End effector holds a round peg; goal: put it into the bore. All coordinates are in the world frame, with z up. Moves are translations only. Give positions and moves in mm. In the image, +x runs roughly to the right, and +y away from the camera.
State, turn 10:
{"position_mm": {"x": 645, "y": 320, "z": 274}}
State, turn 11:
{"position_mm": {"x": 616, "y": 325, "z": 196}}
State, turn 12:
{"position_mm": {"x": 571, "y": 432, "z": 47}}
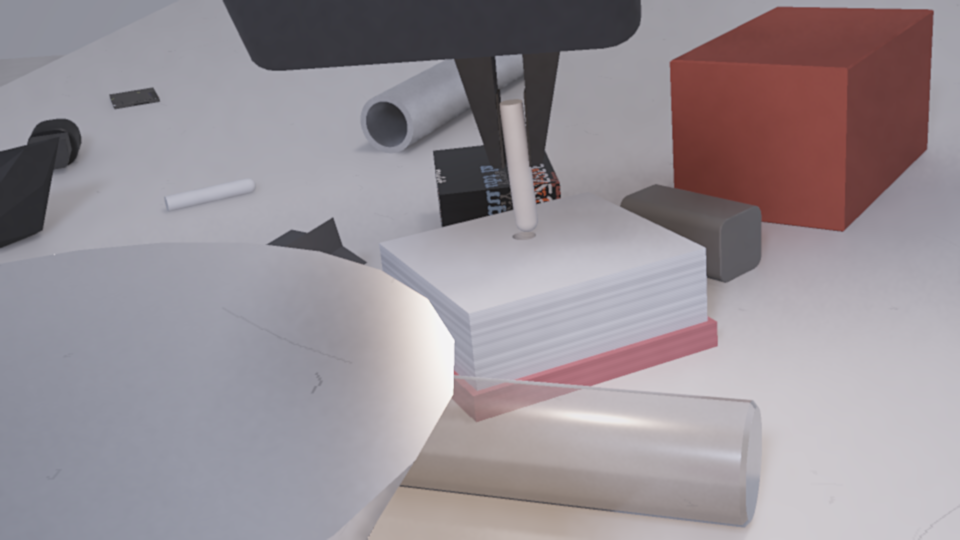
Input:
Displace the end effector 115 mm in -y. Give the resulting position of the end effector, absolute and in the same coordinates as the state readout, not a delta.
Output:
{"x": 571, "y": 317, "z": 47}
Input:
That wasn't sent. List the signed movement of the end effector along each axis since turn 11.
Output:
{"x": -45, "y": 107, "z": -149}
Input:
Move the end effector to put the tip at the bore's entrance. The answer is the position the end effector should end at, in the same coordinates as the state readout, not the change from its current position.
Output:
{"x": 570, "y": 432, "z": 46}
